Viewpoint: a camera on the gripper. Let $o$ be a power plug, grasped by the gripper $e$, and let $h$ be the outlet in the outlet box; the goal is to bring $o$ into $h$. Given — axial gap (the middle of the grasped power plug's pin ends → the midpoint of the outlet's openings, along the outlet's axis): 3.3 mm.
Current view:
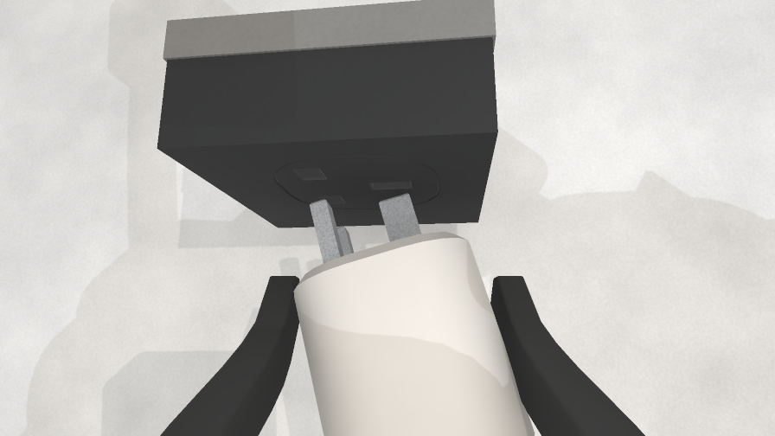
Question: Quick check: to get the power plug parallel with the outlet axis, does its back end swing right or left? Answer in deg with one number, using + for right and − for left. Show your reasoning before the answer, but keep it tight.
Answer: Tip at (366, 207)
50 mm back along its center line: (422, 409)
If it were straight, that would be at (364, 416)
The difference has a component of 56.7 px right
At about 4.38 px/mm, that's 56.7 / 4.38 = 12.9 mm
Its back end leans asin(12.9 / 50) = 15° that way, so its tip points left
=> -15
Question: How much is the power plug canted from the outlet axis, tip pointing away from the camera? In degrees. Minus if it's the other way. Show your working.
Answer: If it were straight, the power plug would be seen about 76° from end-on
It's seen about 70° from end-on
Its back end leans 76 - 70 = 6° towards the camera, so its tip points away from the camera
=> 6
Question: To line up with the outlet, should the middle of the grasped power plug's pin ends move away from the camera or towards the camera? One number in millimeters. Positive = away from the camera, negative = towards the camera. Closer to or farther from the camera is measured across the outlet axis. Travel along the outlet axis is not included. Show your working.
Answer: Tip at (366, 207), outlet at (360, 186)
Gap along the axis ≈ 3.3 mm
Pushed straight in, it lands at (366, 195)
Its miss has a component of 8.4 px away from the camera
Scale that way ≈ 1.12 px/mm
Offset = 8.4 / 1.12 = 7.5 mm
=> -7.5
